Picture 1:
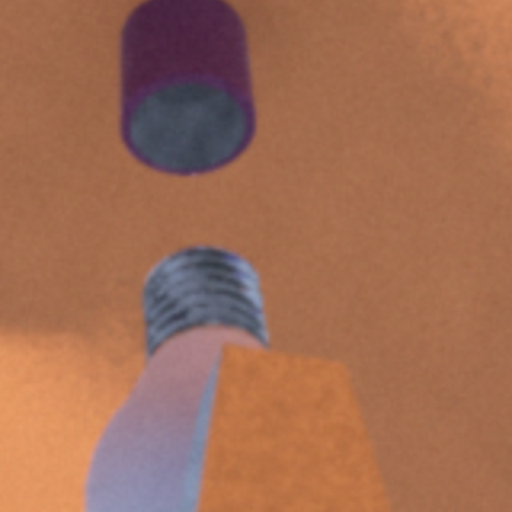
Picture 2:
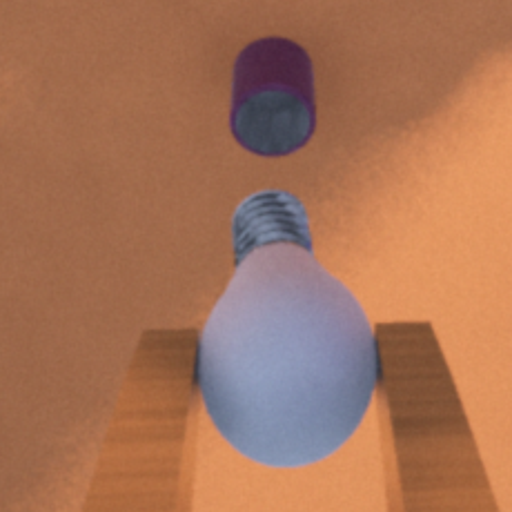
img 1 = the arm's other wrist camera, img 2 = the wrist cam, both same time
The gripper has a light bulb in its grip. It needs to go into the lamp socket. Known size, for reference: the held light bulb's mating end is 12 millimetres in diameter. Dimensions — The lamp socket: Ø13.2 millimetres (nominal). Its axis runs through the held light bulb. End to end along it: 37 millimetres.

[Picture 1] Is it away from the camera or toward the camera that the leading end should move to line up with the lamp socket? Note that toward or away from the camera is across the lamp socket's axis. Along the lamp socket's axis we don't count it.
Toward
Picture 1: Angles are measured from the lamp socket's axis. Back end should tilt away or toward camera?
away
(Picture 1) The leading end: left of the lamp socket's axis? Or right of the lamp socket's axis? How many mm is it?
0 mm
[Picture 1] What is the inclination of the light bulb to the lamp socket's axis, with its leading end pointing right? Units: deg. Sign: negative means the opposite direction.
-1.5
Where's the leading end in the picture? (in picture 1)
(200,286)
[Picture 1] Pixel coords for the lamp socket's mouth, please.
(188,127)
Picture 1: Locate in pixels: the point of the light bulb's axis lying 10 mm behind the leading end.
(208,359)
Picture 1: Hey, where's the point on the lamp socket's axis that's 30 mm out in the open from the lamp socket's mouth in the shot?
(199,334)
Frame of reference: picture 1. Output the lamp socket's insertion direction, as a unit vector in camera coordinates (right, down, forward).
[-0.06, -0.61, 0.79]
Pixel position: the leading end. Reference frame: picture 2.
(269,217)
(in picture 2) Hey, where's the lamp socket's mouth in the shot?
(272,122)
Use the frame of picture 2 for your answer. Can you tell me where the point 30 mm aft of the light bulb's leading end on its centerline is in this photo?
(291,387)
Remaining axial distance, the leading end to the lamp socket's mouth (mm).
23 mm
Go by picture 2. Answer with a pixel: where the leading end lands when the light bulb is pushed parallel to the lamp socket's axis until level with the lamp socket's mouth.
(270,124)
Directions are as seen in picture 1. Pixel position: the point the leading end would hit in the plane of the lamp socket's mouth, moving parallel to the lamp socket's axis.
(191,131)
